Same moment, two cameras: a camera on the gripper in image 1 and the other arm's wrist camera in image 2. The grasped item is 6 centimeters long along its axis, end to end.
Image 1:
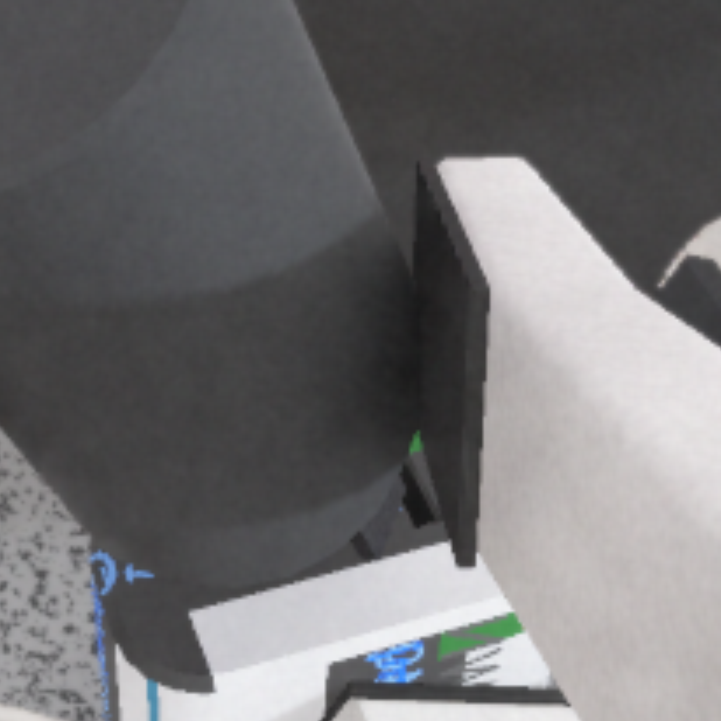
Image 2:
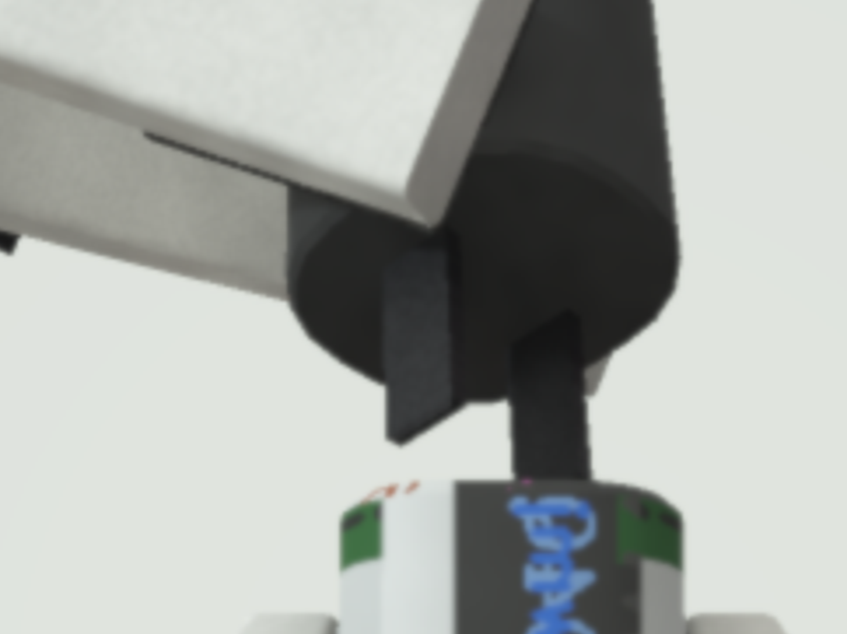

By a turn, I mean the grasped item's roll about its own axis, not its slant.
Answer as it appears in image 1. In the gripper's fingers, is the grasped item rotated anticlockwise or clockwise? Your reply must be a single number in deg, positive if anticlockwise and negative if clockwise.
-24
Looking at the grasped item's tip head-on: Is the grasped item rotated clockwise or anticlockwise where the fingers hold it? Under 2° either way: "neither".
Anticlockwise
